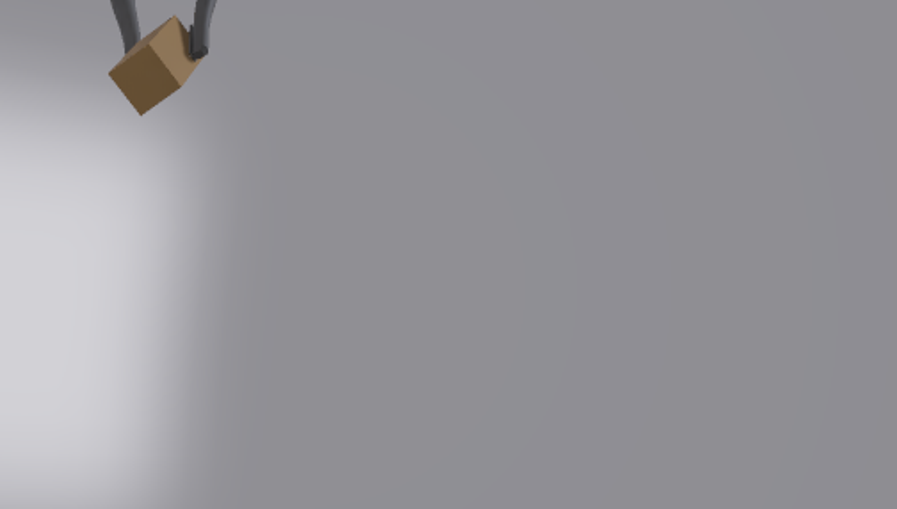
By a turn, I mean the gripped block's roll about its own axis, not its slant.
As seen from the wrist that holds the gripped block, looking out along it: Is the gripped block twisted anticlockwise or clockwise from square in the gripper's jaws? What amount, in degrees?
Clockwise, 13.4°
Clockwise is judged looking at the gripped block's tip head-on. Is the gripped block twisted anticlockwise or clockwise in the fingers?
Anticlockwise
